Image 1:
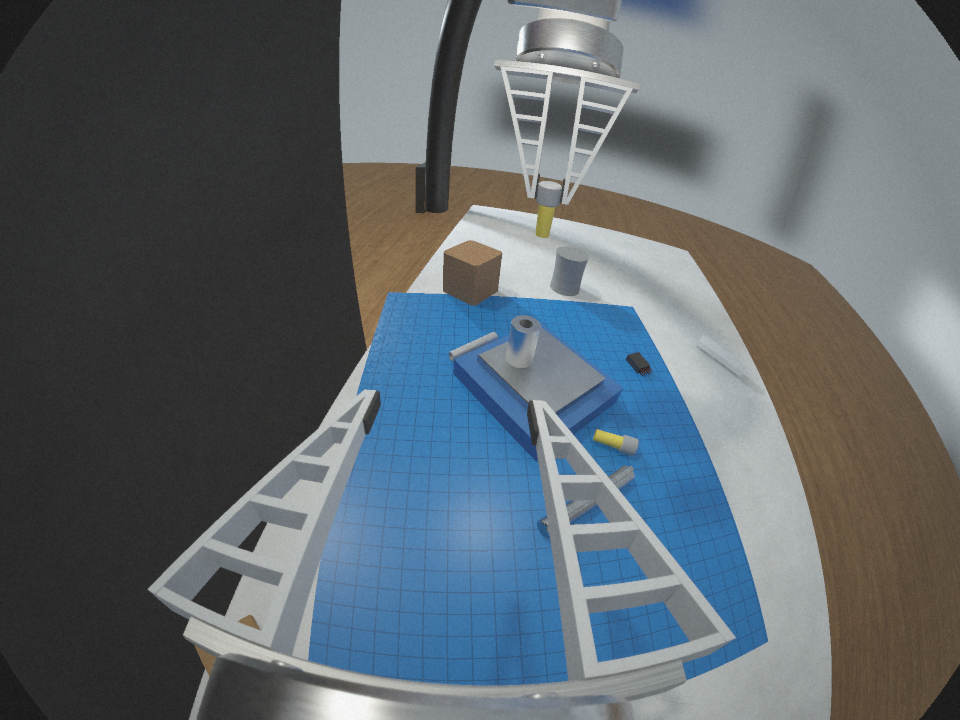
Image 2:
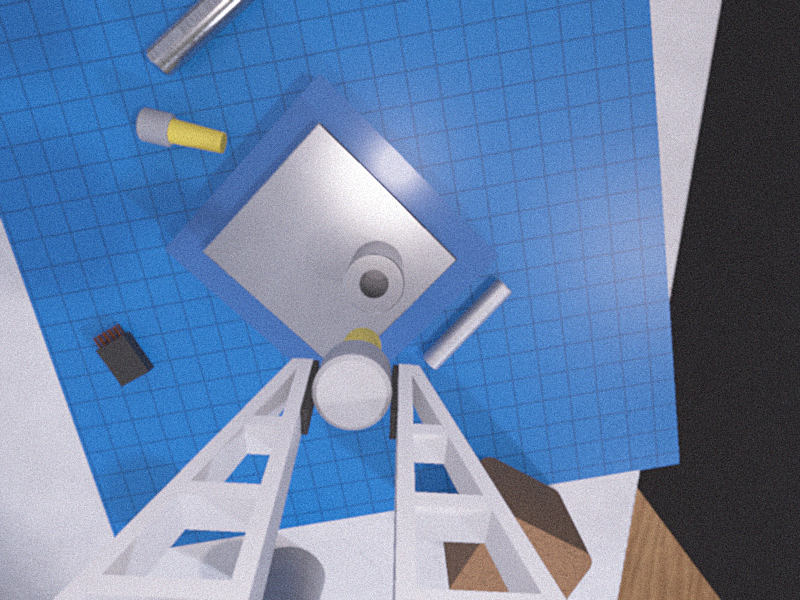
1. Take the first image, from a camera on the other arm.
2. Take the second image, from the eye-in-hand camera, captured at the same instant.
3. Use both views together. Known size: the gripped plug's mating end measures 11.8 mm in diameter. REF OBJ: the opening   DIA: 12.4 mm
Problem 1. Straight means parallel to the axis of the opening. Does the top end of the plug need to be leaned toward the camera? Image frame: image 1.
No
